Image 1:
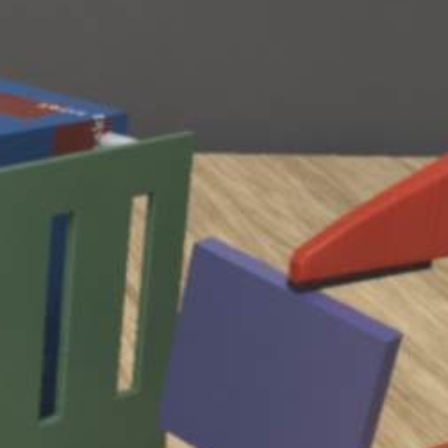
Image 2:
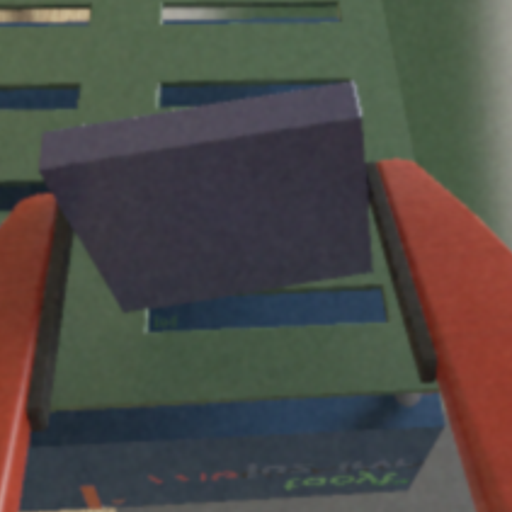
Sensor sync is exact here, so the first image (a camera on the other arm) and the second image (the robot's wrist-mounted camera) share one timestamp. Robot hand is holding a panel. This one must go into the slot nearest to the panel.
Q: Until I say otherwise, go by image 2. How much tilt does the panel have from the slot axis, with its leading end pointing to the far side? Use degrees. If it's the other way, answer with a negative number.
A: 2
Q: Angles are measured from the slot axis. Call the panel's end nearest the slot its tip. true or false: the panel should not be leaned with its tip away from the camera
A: true
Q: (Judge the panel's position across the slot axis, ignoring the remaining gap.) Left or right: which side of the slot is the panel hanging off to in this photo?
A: left
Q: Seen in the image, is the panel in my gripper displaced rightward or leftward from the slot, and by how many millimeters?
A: Leftward, 3.9 mm
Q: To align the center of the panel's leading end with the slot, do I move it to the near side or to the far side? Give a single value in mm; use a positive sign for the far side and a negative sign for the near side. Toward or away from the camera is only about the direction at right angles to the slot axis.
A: 0.4
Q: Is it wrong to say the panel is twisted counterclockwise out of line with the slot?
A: No
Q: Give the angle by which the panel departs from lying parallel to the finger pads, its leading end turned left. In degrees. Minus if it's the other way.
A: -7
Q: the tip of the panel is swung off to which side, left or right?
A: right
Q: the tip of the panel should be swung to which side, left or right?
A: left
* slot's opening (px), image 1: (136, 296)
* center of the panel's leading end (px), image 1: (182, 332)
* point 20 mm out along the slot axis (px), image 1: (214, 323)
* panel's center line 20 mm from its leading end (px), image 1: (261, 376)
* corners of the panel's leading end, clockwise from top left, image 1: (192, 242), (211, 235), (173, 416), (155, 424)
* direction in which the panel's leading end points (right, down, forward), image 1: [-0.75, -0.43, 0.50]
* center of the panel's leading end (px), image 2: (247, 276)
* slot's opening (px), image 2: (267, 308)
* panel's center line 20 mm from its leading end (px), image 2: (228, 218)
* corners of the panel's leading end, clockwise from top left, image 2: (124, 279), (366, 239), (373, 273), (123, 313)
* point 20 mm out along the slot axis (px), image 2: (272, 254)
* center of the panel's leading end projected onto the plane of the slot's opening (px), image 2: (245, 308)
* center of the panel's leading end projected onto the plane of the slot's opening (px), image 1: (134, 315)
